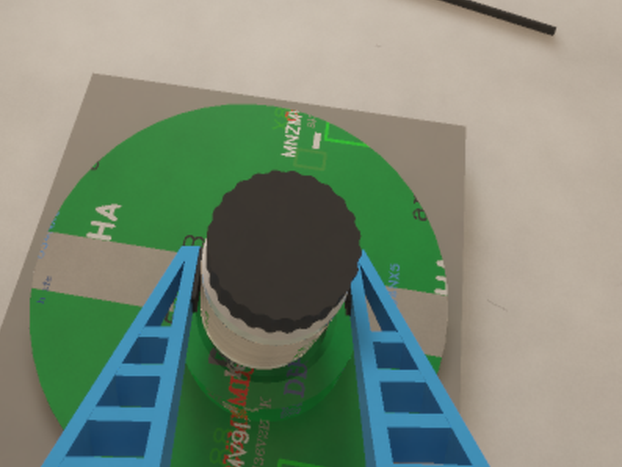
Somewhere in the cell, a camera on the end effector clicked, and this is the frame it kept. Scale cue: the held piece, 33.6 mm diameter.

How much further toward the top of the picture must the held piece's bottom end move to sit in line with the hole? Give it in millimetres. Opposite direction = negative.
0.0

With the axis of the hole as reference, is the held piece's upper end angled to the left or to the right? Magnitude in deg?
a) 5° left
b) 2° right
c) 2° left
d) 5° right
d
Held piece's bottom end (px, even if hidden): [262, 305]
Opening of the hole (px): [266, 308]
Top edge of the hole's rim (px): [266, 247]
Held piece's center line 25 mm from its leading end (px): [271, 279]
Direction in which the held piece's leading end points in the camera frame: [-0.10, 0.49, 0.87]

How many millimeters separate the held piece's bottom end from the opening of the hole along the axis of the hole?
Hard to tell when looking along the axis: roughly 0 to 11 mm. A look from the side would help.
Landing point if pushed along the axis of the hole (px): [262, 308]
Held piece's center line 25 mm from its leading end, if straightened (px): [261, 277]
